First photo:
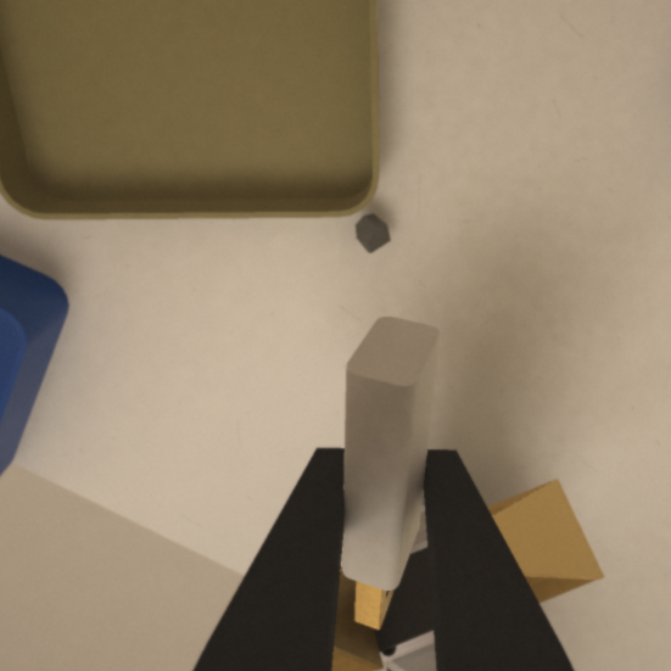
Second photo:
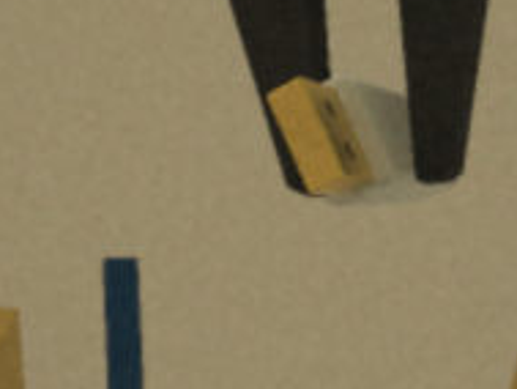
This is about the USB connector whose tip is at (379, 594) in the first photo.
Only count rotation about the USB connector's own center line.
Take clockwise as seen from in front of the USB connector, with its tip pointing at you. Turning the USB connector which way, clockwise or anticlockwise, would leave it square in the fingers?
Clockwise
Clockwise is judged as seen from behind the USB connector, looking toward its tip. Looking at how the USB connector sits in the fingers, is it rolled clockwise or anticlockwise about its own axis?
Clockwise
